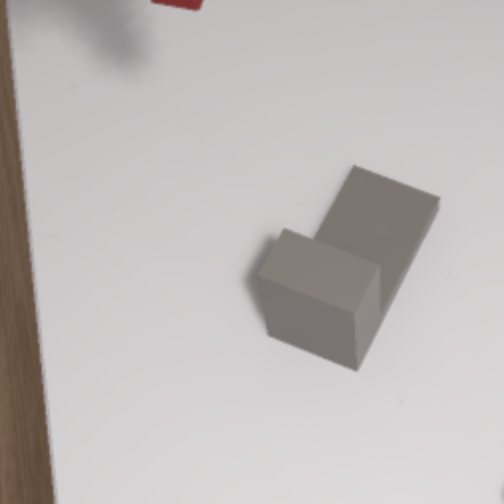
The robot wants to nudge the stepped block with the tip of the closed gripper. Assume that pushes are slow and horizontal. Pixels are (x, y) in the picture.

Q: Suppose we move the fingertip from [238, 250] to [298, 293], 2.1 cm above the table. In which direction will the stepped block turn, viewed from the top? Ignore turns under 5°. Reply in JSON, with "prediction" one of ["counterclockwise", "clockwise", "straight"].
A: {"prediction": "counterclockwise"}
